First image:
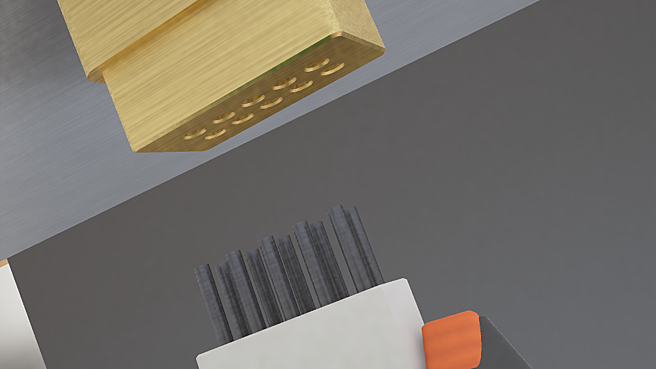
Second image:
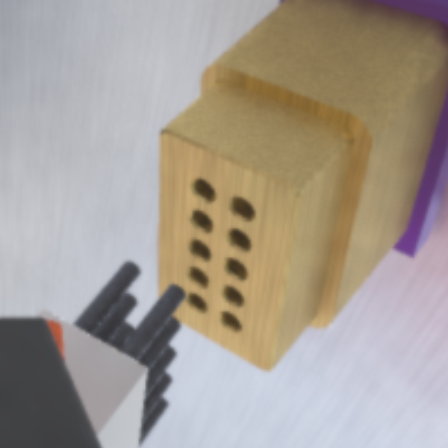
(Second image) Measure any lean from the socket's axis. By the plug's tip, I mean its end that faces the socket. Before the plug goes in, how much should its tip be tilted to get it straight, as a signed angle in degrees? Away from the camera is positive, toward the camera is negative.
-2°
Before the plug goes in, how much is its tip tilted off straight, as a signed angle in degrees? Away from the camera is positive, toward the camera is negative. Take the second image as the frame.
+2°
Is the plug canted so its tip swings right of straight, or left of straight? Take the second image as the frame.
Left
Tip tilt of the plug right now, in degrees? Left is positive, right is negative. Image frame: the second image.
+5°
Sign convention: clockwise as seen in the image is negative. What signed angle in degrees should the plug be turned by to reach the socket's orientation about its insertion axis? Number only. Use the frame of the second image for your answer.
4
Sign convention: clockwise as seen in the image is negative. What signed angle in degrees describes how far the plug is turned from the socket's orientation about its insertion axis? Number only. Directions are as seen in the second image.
-4
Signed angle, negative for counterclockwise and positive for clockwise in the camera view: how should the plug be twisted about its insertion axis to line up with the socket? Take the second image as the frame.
-4°
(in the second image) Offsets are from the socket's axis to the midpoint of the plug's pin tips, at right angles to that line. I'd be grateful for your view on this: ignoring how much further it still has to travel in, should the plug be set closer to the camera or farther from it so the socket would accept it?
farther
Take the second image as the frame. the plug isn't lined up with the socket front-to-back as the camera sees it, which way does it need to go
back, away from the camera
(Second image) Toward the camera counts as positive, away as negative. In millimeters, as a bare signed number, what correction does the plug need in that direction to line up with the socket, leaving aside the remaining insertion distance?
-5.4
